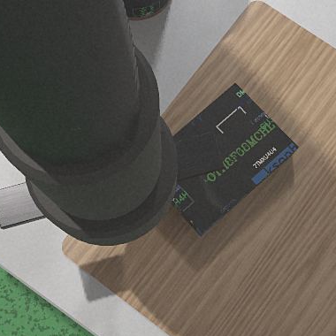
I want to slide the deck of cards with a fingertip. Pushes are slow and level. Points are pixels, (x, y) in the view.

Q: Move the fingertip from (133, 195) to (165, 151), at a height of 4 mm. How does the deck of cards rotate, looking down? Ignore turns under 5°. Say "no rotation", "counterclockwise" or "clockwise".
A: clockwise
